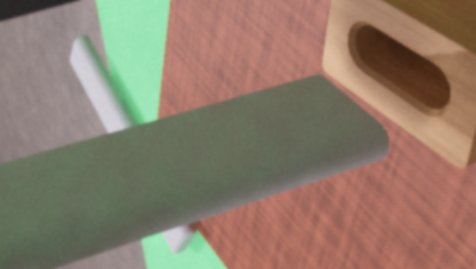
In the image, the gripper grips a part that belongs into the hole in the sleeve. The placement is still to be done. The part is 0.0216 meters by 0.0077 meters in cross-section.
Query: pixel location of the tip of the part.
[351, 113]
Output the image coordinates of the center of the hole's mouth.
[395, 67]
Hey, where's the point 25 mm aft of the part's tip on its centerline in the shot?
[231, 150]
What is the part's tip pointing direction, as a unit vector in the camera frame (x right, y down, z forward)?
[0.92, -0.21, 0.33]
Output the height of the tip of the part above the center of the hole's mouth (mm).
8.4 mm
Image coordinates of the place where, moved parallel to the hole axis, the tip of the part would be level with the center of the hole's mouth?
[387, 100]
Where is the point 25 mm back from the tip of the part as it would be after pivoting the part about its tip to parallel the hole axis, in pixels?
[235, 156]
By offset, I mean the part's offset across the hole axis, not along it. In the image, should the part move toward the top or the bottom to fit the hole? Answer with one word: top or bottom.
top
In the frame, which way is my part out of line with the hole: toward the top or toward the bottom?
bottom
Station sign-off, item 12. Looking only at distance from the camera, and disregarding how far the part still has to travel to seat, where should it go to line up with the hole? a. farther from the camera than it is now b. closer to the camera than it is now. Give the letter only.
b
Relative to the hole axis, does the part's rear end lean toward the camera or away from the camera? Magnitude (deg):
away, 2°
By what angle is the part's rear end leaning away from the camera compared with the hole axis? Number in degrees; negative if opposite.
+2
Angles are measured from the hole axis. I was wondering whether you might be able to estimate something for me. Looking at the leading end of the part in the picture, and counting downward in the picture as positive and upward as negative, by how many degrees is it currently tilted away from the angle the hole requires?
+3°
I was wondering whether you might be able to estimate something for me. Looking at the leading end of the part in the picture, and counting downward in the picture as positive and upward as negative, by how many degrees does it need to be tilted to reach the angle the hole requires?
-3°
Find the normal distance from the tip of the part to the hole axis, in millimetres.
7.6 mm
